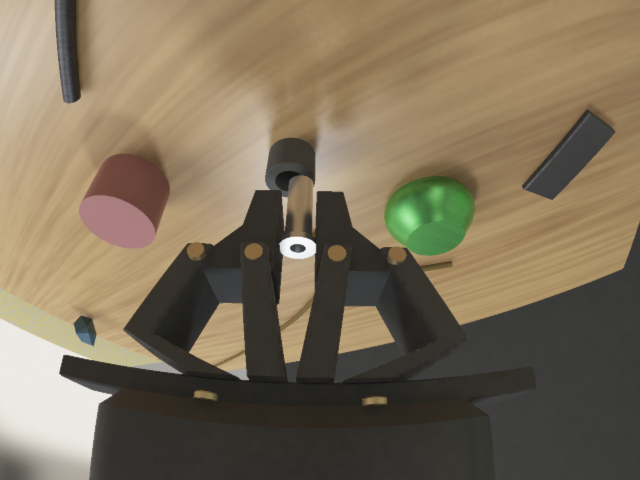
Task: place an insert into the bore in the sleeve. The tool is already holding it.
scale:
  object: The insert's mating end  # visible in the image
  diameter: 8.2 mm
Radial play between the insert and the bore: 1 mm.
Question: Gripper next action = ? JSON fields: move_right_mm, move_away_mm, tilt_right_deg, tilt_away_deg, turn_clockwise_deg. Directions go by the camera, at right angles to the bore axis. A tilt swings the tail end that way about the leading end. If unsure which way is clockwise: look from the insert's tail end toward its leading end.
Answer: {"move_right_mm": -3.8, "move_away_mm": 1.0, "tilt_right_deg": 0, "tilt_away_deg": 0, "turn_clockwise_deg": 0}
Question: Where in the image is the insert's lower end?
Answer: (301, 184)
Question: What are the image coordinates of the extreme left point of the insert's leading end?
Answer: (288, 183)
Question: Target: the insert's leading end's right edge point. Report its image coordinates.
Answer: (313, 185)
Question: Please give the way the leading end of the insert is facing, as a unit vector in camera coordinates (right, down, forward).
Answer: [0.00, -0.81, 0.58]
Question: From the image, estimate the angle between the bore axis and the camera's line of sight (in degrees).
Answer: 45
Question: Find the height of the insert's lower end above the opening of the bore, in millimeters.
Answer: 2
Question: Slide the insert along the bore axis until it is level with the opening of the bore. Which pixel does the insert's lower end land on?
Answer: (301, 180)
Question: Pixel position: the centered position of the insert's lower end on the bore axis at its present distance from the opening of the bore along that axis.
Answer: (289, 185)
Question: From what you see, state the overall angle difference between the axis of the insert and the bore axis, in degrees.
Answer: 0
